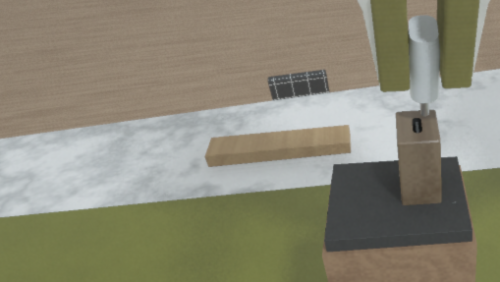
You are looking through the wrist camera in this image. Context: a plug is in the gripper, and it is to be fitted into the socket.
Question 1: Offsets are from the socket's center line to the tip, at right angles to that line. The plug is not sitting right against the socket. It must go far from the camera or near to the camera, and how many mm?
Near to the camera, by 6 mm.

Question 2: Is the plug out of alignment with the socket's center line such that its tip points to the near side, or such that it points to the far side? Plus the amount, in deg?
far side, 18°

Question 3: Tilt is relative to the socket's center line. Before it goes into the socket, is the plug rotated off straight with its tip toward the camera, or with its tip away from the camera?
It's rotated with its tip away from the camera.

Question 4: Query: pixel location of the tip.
[424, 106]

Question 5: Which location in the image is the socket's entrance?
[417, 125]

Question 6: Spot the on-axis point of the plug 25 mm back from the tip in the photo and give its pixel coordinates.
[423, 37]

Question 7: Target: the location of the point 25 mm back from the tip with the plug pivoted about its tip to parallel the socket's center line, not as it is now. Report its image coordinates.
[420, 22]

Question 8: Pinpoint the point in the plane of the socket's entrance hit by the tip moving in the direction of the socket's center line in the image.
[424, 114]
